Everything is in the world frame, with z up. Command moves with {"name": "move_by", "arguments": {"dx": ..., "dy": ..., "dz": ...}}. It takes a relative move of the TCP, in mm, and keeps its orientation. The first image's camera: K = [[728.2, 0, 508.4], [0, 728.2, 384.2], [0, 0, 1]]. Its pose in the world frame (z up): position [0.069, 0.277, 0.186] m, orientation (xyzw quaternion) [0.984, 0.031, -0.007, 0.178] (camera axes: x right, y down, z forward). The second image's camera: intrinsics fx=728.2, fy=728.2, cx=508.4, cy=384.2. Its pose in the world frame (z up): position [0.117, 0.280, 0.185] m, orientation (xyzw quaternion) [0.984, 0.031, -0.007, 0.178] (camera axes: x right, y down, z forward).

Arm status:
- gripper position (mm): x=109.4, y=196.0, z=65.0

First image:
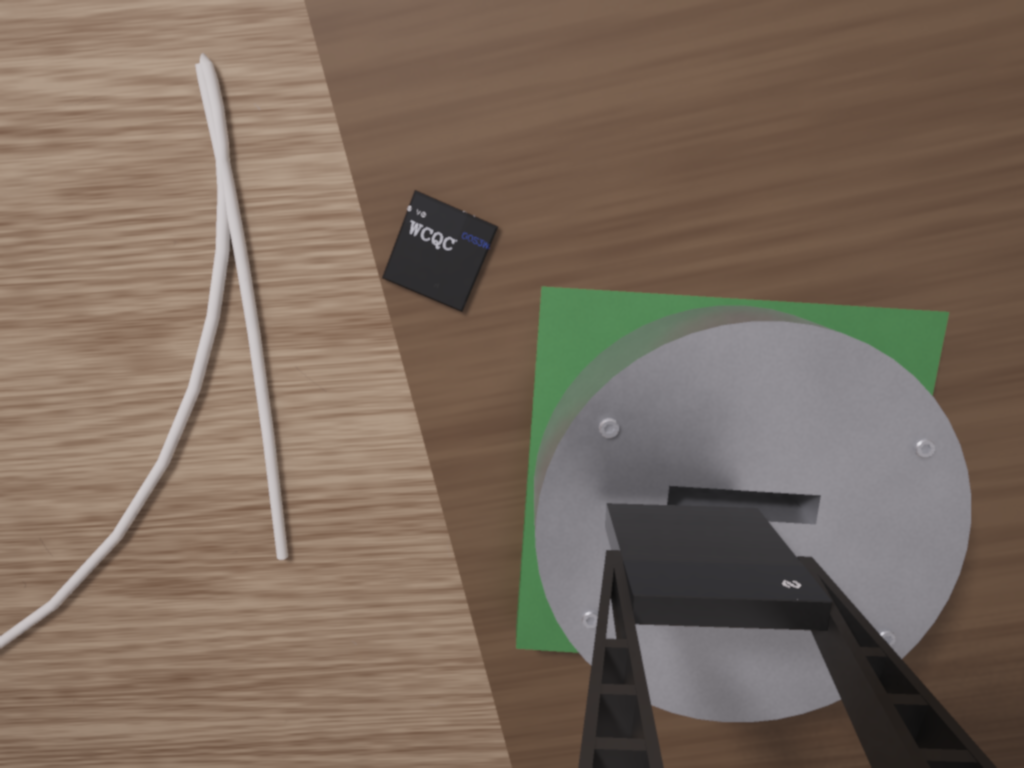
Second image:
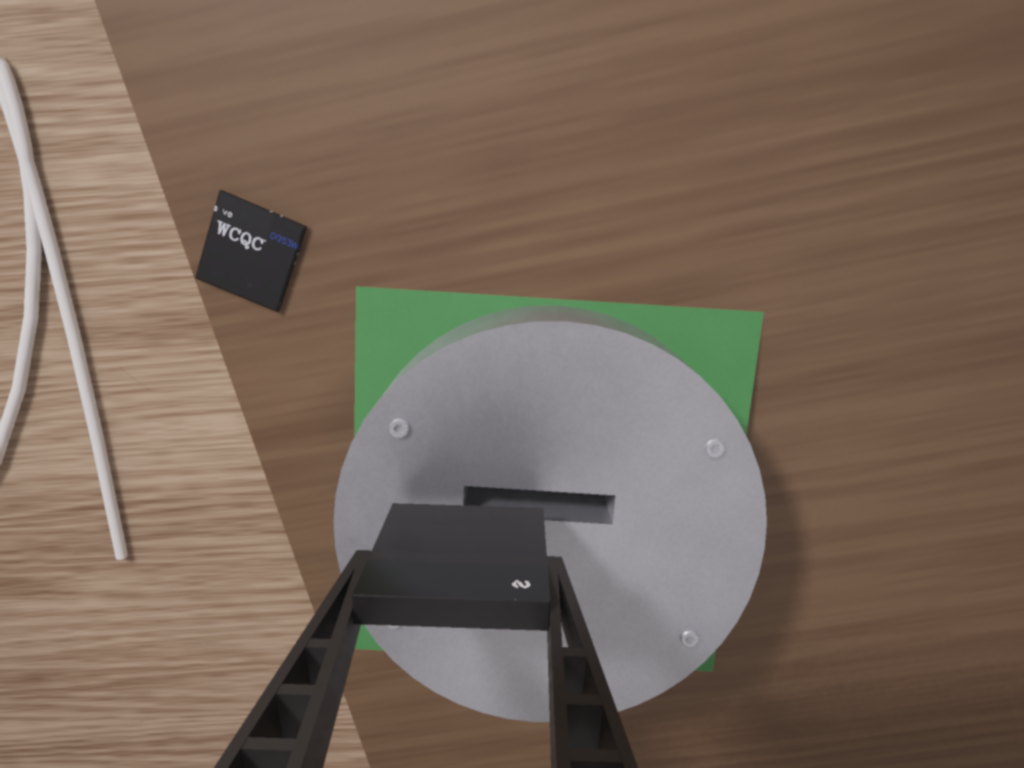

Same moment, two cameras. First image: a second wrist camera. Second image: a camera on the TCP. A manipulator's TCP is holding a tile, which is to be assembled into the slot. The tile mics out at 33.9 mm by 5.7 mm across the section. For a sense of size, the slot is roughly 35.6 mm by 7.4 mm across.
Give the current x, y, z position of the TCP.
x=109.4, y=196.0, z=65.0
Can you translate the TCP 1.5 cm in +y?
{"name": "move_by", "arguments": {"dx": 0.0, "dy": 15.0, "dz": 0.0}}
